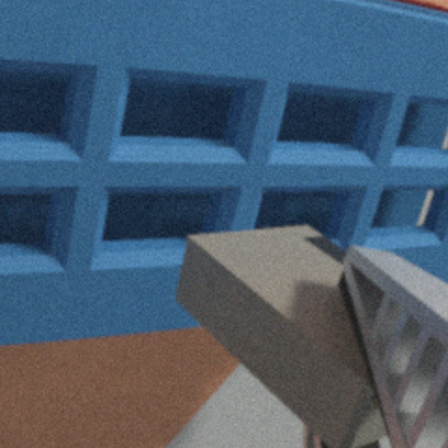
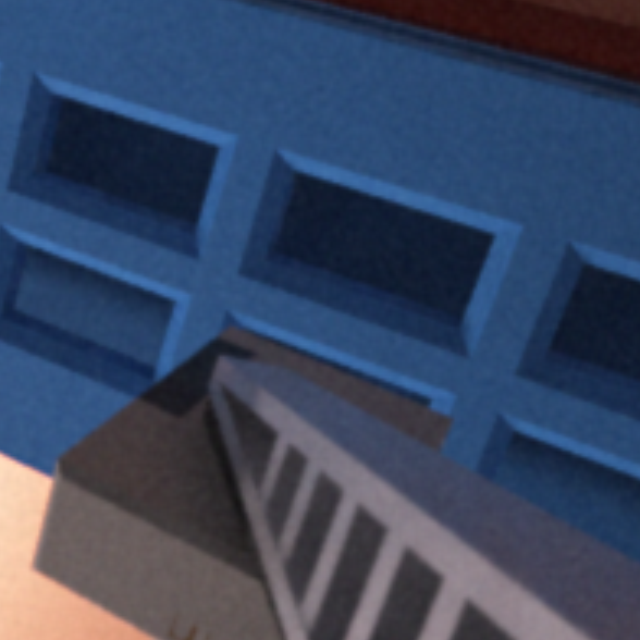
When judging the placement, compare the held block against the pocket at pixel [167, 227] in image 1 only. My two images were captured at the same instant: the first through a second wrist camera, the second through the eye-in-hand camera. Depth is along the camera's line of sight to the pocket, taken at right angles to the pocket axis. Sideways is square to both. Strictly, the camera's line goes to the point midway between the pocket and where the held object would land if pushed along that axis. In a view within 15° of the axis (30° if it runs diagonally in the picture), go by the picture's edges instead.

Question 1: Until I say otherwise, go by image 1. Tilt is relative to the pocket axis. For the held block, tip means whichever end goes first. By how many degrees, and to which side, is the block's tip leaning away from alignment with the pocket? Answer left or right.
3.9 degrees, left

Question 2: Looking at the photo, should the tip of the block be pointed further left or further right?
It should be pointed further right.

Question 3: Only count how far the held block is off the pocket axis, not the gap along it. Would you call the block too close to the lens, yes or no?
Yes
